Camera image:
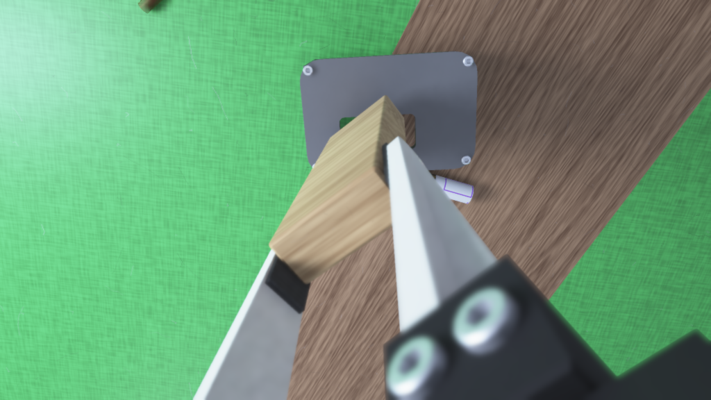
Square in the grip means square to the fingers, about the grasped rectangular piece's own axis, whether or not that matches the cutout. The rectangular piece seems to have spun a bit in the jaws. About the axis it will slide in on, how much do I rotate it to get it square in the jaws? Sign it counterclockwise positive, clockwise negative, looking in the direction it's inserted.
4°
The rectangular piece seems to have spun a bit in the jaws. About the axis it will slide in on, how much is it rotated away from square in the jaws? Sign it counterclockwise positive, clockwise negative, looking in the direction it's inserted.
-4°
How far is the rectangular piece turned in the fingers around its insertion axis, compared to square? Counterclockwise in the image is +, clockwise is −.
-4°
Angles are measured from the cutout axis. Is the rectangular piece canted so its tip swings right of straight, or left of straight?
Right
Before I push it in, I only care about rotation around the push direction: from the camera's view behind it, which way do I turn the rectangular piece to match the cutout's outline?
Clockwise
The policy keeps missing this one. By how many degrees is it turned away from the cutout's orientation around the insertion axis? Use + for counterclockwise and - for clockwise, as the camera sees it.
35°
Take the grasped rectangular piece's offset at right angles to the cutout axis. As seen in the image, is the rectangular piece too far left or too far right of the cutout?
Too far left
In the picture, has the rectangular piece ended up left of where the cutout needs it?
Yes
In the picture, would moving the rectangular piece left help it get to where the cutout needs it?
No
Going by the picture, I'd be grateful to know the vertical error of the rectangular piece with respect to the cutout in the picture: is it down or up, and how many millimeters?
Up, 5 mm
